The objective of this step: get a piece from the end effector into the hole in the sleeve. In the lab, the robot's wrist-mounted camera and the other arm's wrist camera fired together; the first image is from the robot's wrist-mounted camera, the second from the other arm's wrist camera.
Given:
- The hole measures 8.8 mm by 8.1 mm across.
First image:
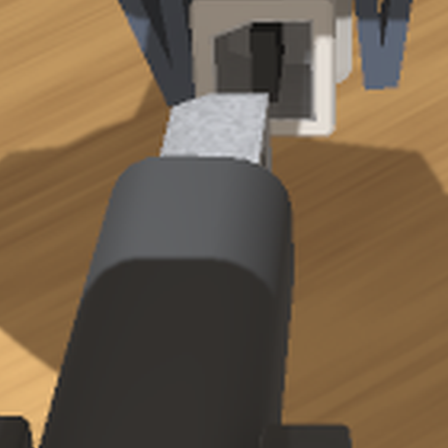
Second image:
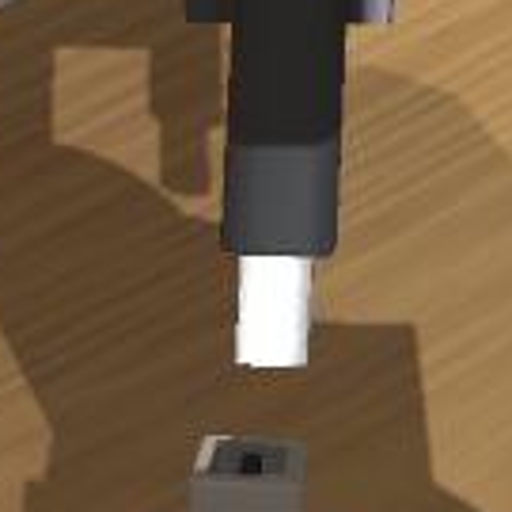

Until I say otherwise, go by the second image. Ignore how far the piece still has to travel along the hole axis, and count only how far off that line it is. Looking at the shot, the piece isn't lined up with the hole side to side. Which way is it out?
Right
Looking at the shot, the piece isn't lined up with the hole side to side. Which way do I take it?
Left
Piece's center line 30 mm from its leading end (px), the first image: [170, 422]
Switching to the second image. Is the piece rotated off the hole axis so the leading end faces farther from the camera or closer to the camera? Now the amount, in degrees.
Closer, 8 degrees
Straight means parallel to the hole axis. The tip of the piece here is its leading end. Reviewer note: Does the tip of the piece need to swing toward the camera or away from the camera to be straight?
The tip needs to swing 8° away from the camera.
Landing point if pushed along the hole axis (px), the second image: [271, 459]
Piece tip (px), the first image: [223, 136]
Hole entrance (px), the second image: [250, 458]
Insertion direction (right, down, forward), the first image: [0.00, -0.30, 0.95]
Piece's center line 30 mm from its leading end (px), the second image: [287, 83]
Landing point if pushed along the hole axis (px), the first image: [236, 73]
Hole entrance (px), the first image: [263, 71]
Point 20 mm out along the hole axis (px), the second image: [252, 289]
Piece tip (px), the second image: [273, 359]
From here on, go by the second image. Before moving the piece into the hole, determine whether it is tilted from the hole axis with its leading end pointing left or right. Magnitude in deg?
Left, 2 degrees
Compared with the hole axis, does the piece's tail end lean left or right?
Right
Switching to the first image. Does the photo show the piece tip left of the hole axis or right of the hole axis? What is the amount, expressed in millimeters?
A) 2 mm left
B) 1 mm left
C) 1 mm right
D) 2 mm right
A
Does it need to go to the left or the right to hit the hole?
right
